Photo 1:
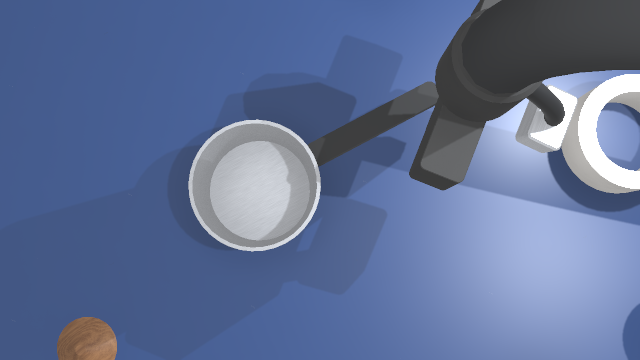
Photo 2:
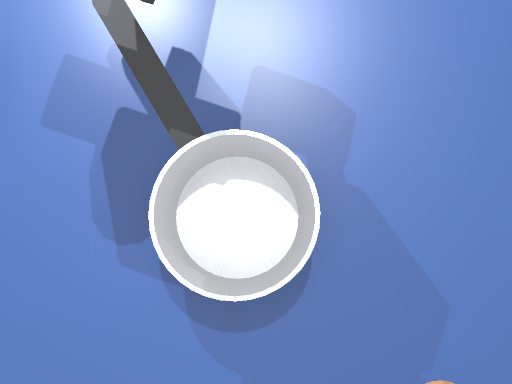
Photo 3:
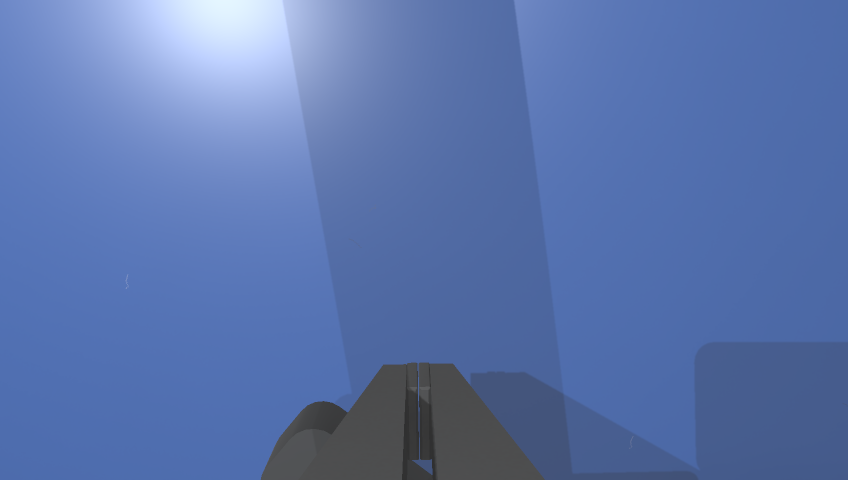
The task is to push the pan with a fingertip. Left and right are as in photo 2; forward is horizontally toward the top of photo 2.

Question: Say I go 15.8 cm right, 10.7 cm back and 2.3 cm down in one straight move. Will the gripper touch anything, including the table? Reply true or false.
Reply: false
